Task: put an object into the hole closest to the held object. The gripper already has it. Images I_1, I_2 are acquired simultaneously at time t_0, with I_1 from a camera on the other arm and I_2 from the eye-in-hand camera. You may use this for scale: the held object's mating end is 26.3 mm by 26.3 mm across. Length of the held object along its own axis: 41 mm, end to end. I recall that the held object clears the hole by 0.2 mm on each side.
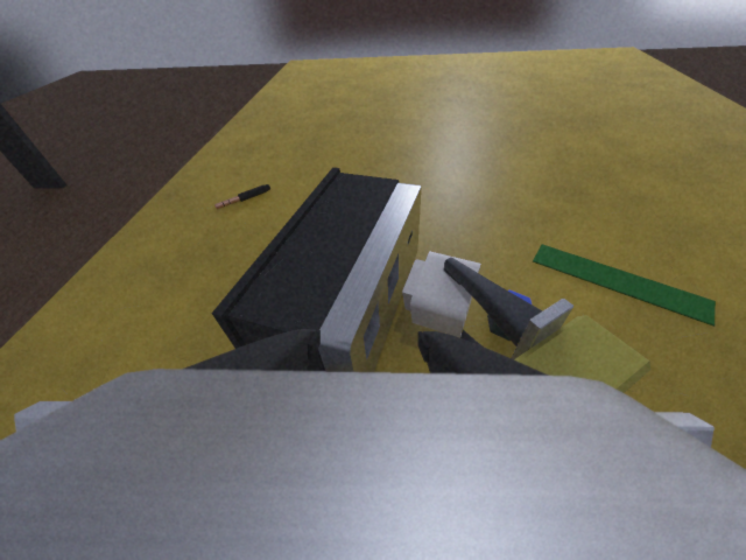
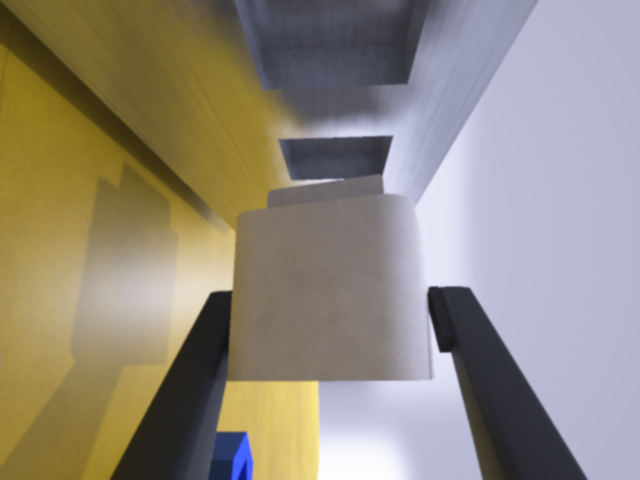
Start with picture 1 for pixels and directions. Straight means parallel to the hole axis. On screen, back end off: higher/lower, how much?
Lower, 3.8°
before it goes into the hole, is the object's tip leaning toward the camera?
no
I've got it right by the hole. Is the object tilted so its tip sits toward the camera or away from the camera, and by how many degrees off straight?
Tip away from the camera, 3.3°
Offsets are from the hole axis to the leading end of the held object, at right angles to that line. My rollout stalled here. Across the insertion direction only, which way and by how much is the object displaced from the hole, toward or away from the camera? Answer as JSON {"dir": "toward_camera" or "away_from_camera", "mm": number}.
{"dir": "toward_camera", "mm": 2.2}
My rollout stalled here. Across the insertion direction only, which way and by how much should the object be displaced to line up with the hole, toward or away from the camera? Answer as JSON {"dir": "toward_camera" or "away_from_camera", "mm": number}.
{"dir": "away_from_camera", "mm": 2.2}
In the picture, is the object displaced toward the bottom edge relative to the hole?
Yes
